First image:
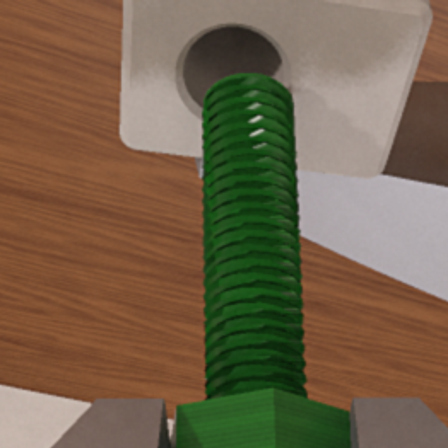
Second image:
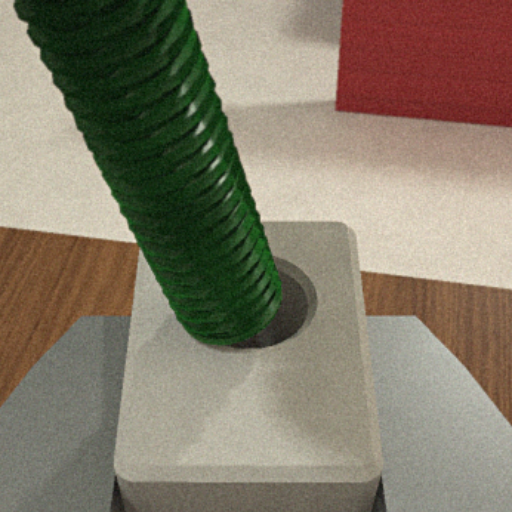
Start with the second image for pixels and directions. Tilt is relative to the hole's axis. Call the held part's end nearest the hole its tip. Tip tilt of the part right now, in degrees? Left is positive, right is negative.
-14°

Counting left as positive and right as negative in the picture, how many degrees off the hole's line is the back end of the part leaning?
14°

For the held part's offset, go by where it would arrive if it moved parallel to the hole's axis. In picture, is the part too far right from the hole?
No

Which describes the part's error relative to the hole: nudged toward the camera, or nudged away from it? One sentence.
It's nudged toward the camera.

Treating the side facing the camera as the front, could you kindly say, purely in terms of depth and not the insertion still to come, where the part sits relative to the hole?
In front of it

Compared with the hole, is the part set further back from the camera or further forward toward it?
Further forward

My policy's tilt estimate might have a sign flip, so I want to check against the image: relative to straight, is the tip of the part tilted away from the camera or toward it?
The tip is tilted away from the camera.

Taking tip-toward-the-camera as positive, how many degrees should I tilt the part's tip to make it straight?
4 degrees
